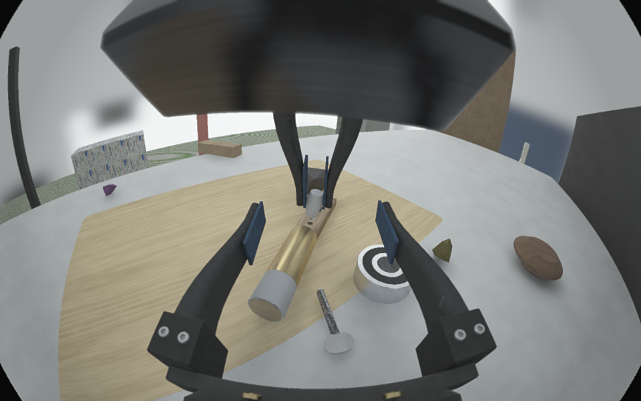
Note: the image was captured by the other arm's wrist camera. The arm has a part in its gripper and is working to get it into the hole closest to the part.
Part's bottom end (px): [310, 218]
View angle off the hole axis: 56 degrees
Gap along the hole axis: 6.5 mm
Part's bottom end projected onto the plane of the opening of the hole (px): [309, 225]
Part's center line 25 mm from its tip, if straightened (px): [312, 190]
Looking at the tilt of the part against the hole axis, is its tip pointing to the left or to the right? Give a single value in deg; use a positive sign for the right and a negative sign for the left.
-7
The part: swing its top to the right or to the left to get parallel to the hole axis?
Left
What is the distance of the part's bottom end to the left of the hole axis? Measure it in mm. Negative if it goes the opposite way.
0.0
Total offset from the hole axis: 2.9 mm
